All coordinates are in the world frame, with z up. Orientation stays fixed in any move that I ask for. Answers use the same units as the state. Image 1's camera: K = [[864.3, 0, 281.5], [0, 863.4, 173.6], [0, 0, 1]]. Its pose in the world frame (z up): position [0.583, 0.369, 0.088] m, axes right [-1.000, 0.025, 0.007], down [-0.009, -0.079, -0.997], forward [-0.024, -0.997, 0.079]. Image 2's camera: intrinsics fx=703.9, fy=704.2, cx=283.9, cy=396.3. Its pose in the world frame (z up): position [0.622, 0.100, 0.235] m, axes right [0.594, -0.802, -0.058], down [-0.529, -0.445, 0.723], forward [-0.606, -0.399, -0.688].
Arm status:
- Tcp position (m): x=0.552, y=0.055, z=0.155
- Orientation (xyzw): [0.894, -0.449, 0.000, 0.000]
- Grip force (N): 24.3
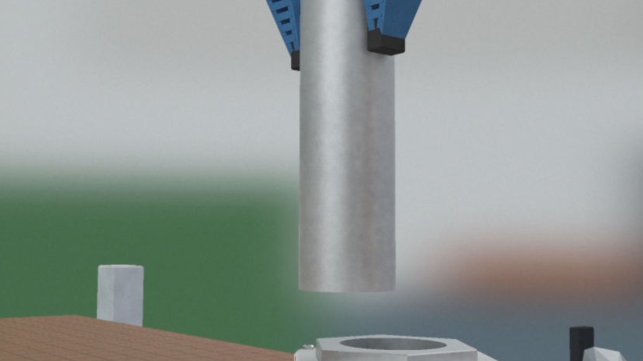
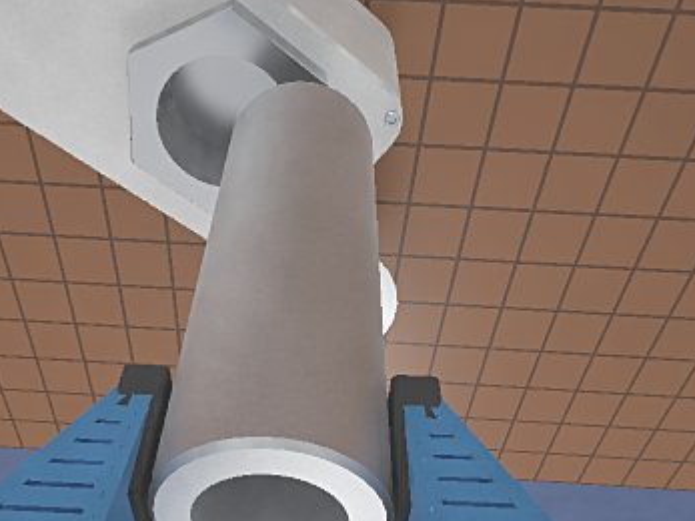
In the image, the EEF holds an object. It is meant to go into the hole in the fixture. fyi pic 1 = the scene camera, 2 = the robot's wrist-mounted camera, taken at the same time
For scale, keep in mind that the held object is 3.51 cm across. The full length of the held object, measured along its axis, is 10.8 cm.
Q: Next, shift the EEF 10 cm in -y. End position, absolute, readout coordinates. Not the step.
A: x=0.552, y=-0.045, z=0.155
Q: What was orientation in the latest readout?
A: [0.894, -0.449, 0.000, 0.000]
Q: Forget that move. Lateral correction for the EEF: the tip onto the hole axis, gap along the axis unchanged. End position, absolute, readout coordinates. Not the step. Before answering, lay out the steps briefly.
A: Now at x=0.552, y=0.055, z=0.155
Move by x=-0.014, y=0.016, z=0.000
x: 0.552 - 0.014 = 0.538
y: 0.055 + 0.016 = 0.071
z: 0.155 + 0.000 = 0.155
=> x=0.538, y=0.071, z=0.155
